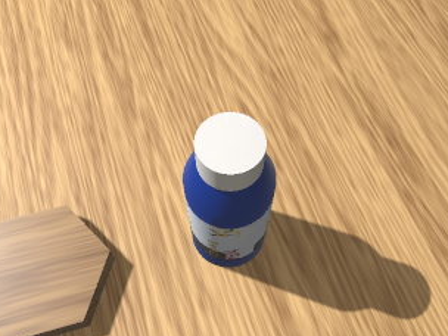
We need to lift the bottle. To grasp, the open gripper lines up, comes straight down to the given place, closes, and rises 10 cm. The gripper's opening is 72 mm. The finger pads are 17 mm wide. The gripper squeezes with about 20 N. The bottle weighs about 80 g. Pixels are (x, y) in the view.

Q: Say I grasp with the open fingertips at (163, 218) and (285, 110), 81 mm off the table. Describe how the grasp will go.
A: It's held firmly, and lifts cleanly.
